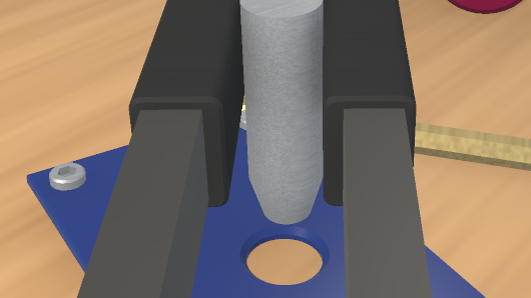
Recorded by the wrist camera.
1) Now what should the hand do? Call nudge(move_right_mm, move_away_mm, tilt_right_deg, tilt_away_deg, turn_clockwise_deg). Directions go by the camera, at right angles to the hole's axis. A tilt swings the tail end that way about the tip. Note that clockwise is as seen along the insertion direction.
nudge(-0.1, -5.6, 3, 2, 0)
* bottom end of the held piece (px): (287, 208)
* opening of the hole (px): (284, 254)
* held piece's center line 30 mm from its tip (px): (282, 46)
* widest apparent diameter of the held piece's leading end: 48 px
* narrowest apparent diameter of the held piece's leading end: 30 px
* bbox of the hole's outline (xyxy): [246, 229, 323, 280]
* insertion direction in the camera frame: [-0.06, 0.91, 0.41]
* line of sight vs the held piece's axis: 51°
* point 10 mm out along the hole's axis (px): (286, 202)
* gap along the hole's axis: 0.005 m
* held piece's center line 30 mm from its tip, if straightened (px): (293, 44)
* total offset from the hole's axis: 0.006 m
